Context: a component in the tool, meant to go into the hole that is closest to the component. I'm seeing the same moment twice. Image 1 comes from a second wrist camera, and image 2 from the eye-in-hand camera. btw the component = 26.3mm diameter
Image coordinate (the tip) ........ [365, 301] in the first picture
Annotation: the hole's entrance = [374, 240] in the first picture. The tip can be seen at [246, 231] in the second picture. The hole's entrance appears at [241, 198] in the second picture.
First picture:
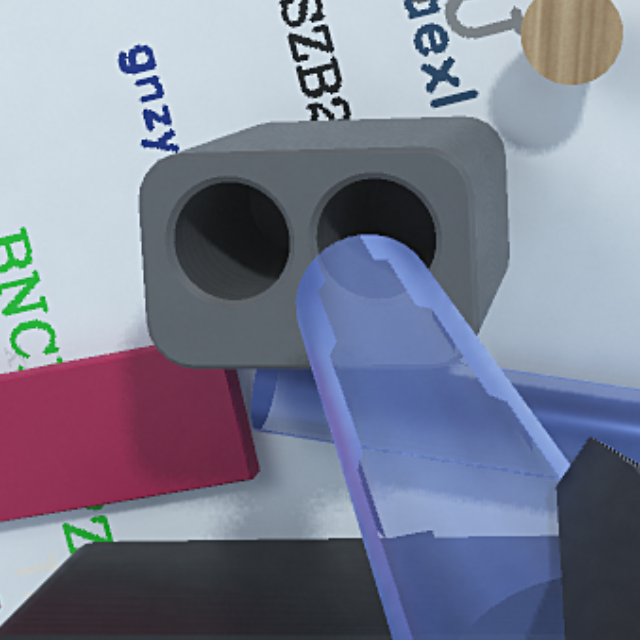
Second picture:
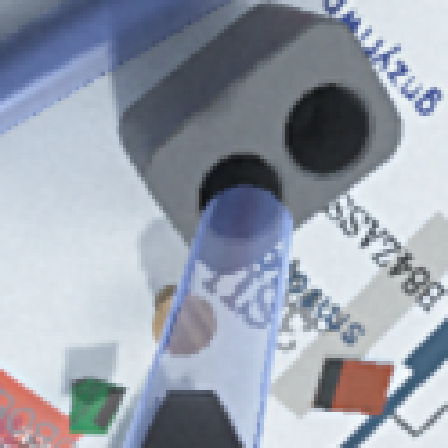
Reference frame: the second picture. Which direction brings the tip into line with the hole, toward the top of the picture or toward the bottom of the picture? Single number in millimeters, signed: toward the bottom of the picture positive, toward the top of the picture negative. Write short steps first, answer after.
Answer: Tip at [246, 231], hole at [241, 198]
Gap along the axis ≈ 39.0 mm
Pushed straight in, it lands at [218, 197]
Its miss has a component of 0.9 px toward the top of the picture
Scale that way ≈ 3.23 px/mm
Offset = 0.9 / 3.23 = 0.3 mm
Answer: 0.3

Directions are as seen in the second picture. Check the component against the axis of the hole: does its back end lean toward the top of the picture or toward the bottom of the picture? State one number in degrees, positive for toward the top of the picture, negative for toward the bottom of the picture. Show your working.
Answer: Tip at [246, 231]
50 mm back along its center line: [225, 315]
If it were straight, that would be at [292, 287]
The difference has a component of 29.0 px toward the bottom of the picture
At about 4.04 px/mm, that's 29.0 / 4.04 = 7.2 mm
Its back end leans asin(7.2 / 50) = 8° that way, so its tip points toward the top of the picture
Answer: -8

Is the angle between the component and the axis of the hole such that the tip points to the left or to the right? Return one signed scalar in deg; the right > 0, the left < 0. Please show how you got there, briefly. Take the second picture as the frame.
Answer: Tip at [246, 231]
50 mm back along its center line: [225, 315]
If it were straight, that would be at [292, 287]
The difference has a component of 63.0 px to the left
At about 4.1 px/mm, that's 63.0 / 4.1 = 15.4 mm
Its back end leans asin(15.4 / 50) = 18° that way, so its tip points to the right
Answer: 18

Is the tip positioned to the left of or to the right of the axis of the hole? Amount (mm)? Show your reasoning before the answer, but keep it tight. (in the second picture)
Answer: Tip at [246, 231], hole at [241, 198]
Gap along the axis ≈ 39.0 mm
Pushed straight in, it lands at [218, 197]
Its miss has a component of 22.6 px to the left
Scale that way ≈ 3.13 px/mm
Offset = 22.6 / 3.13 = 7.2 mm
Answer: 7.2 mm left

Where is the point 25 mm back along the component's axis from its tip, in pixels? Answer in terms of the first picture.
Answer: [385, 342]

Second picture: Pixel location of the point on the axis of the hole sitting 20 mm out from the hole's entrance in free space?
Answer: [255, 214]

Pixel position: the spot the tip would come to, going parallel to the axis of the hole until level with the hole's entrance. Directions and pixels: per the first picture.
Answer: [401, 259]

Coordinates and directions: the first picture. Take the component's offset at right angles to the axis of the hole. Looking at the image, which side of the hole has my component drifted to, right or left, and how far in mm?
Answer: Right, 5.9 mm

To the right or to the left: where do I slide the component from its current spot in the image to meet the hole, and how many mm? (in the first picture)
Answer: To the left, 5.9 mm

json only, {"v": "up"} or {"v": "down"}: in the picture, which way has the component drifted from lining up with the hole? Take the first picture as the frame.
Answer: {"v": "down"}

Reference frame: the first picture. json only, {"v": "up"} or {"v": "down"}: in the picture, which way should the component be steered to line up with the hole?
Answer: {"v": "up"}
